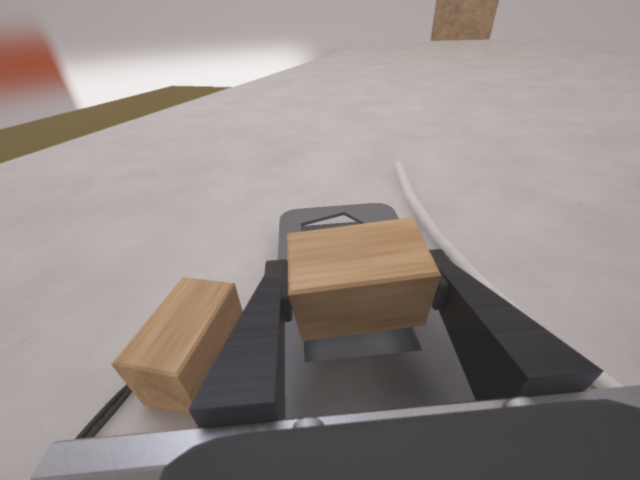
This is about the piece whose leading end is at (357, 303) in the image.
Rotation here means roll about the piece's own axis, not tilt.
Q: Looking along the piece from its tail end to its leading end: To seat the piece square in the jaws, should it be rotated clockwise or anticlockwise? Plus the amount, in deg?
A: 0°
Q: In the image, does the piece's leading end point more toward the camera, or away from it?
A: away
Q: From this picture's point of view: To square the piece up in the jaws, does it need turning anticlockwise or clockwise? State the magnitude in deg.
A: 0°
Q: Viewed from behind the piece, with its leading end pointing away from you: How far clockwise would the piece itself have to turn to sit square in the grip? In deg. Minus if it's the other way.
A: 0
